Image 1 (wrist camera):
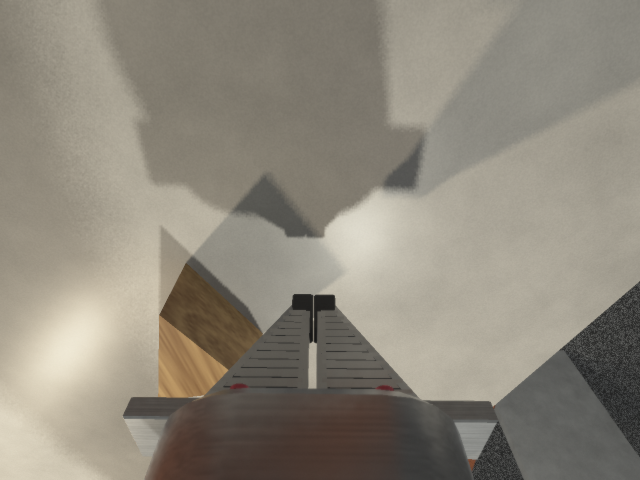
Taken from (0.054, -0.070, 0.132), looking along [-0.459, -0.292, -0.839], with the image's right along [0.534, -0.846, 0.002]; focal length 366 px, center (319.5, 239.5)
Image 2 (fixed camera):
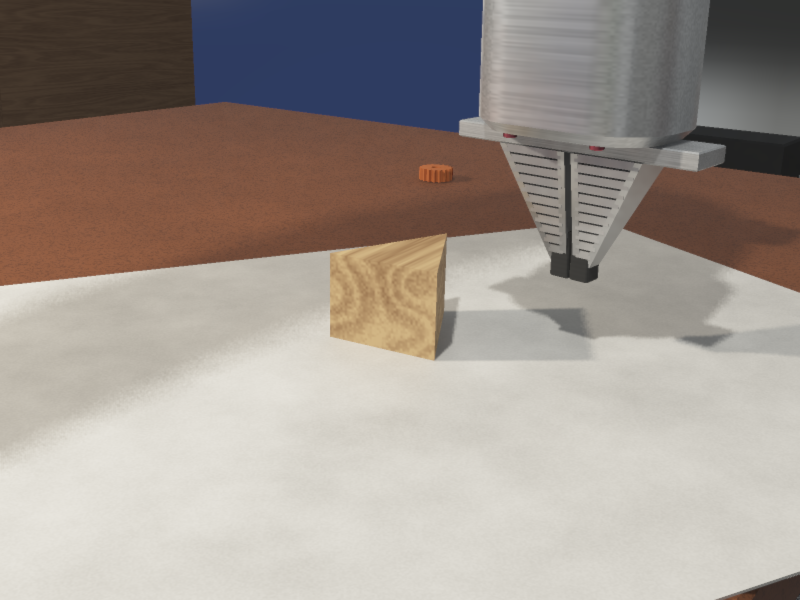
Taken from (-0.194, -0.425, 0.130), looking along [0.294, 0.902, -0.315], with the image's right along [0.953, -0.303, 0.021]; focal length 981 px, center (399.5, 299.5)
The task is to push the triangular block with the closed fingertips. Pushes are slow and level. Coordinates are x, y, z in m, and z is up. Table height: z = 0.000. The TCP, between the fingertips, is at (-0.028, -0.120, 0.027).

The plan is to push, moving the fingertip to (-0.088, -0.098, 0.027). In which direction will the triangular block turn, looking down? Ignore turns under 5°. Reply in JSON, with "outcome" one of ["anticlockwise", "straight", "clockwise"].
{"outcome": "clockwise"}

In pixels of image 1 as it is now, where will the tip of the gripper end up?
(201, 367)
